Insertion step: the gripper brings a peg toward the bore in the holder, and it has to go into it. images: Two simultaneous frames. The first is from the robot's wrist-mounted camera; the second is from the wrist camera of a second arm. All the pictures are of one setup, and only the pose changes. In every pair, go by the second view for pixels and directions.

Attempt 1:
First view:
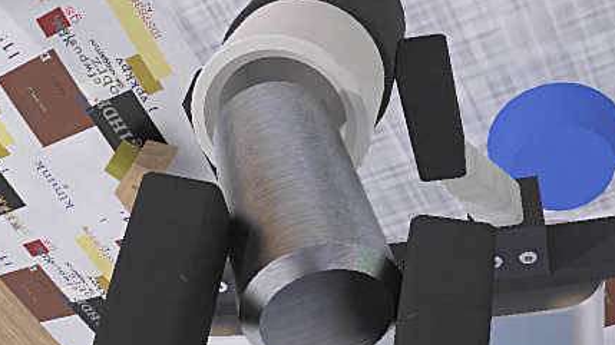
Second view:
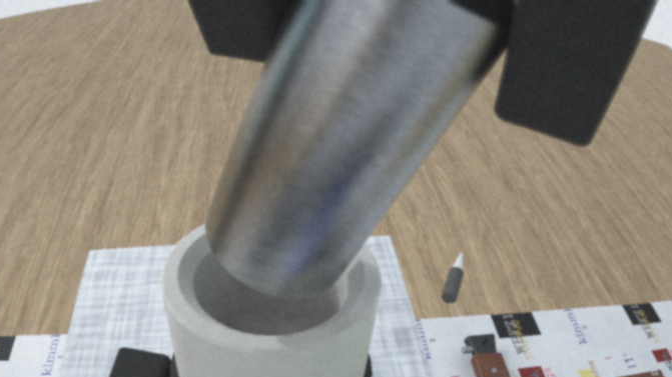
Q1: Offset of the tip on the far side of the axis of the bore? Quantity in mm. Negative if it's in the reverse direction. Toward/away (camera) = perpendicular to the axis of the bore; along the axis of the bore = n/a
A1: 0.4

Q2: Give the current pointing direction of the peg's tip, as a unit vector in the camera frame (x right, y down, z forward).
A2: [-0.42, 0.56, 0.71]

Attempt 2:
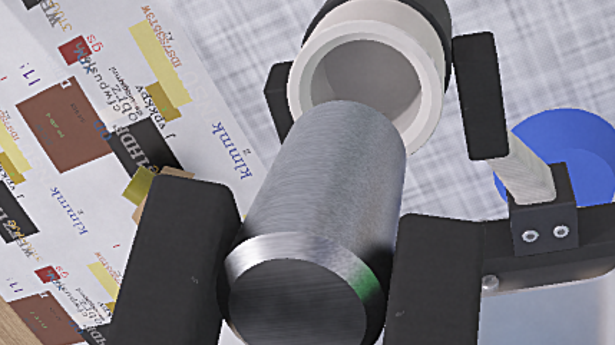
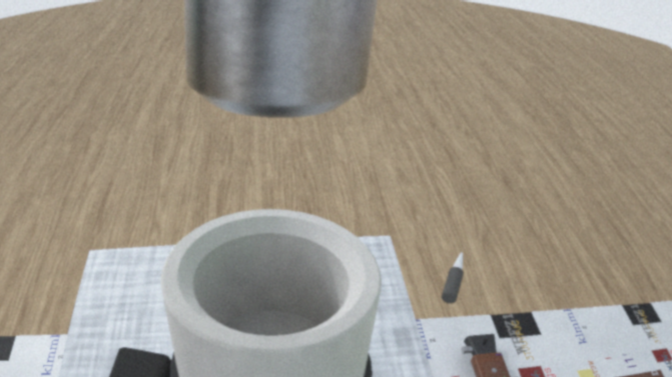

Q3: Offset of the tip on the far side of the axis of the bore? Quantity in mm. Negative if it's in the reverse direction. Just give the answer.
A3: 0.0

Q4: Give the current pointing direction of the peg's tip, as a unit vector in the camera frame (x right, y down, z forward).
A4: [-0.10, 0.75, 0.66]

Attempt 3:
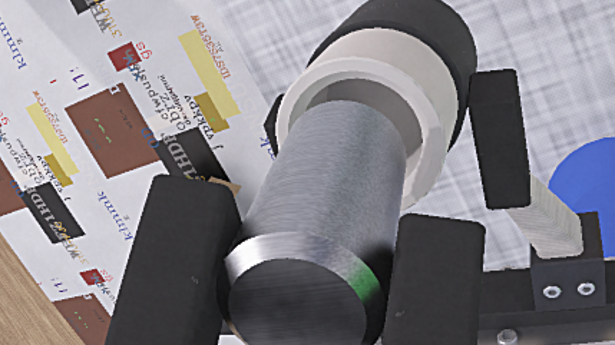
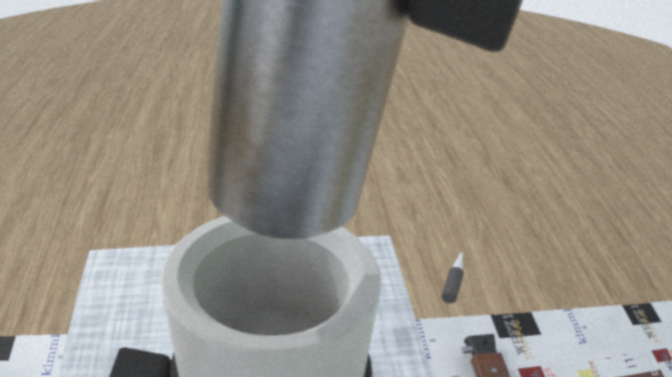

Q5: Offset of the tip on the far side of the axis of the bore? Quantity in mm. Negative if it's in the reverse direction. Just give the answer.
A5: 2.0

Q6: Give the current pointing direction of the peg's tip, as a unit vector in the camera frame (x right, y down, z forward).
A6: [-0.20, 0.71, 0.68]

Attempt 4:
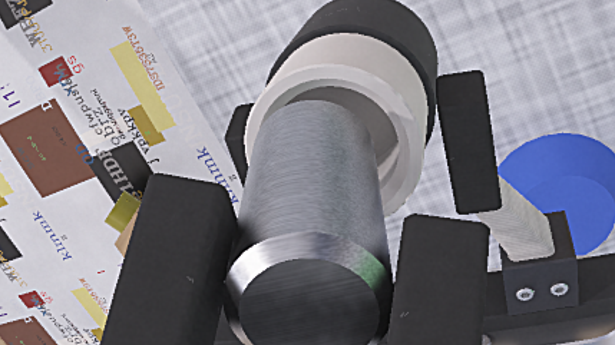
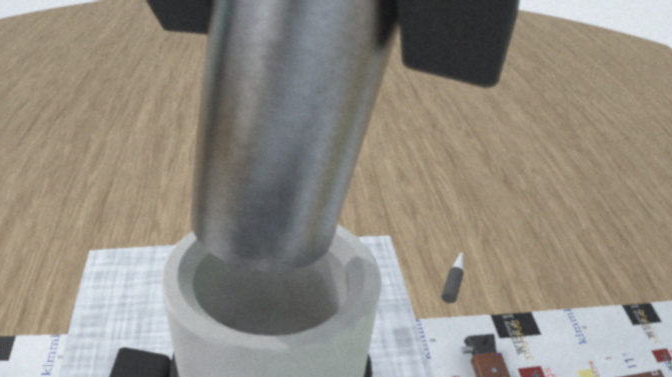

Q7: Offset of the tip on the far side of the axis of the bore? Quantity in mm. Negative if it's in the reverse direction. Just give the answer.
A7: 2.5

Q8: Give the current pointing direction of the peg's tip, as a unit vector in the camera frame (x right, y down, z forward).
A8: [-0.24, 0.69, 0.68]

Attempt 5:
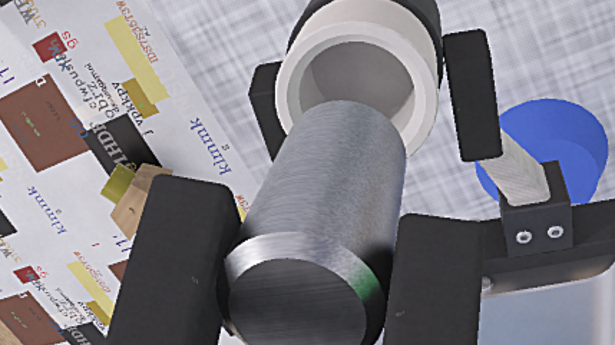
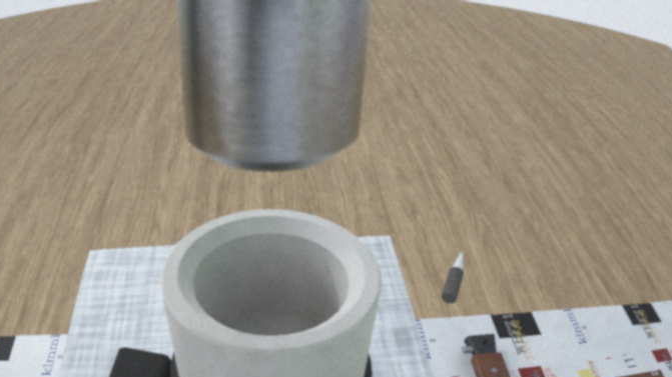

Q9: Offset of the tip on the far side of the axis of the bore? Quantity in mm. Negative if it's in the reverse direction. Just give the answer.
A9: -1.0

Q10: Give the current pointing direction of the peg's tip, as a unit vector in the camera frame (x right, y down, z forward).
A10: [-0.06, 0.77, 0.64]
